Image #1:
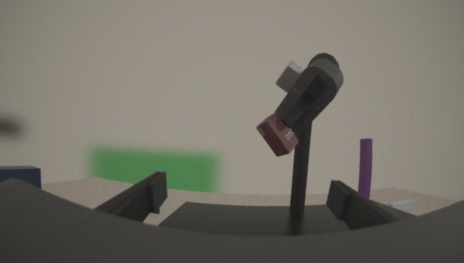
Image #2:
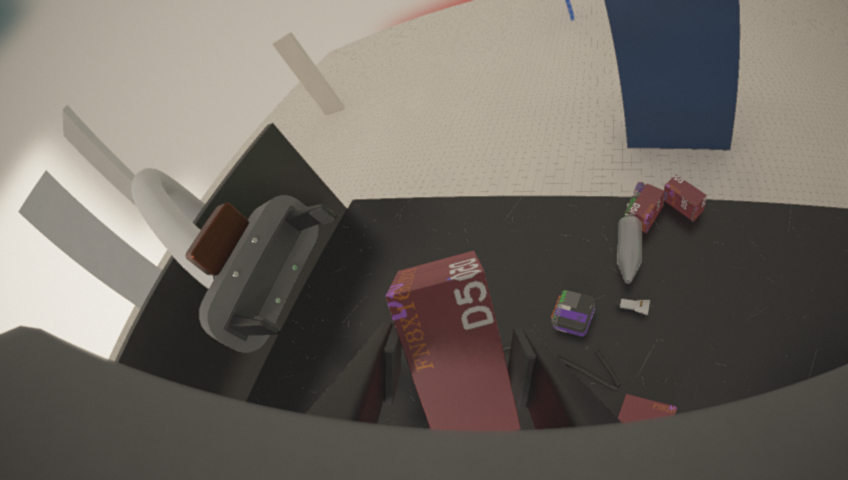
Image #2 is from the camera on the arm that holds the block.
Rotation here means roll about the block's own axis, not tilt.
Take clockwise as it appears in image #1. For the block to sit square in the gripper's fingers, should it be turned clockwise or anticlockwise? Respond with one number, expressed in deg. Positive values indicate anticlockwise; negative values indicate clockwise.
19
